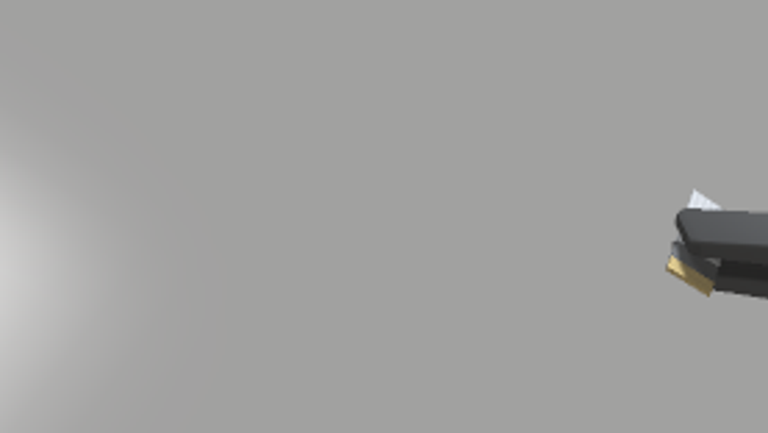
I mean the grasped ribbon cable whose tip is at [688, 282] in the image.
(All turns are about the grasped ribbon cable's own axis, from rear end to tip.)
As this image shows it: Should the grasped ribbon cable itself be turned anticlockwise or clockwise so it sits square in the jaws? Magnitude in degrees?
22° anticlockwise

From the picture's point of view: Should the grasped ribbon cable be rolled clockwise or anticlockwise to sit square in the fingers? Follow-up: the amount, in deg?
22° anticlockwise

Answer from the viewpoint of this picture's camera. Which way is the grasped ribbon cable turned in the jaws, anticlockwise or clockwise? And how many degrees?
22° clockwise

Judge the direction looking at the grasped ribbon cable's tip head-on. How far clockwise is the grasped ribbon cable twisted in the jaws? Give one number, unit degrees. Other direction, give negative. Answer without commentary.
22
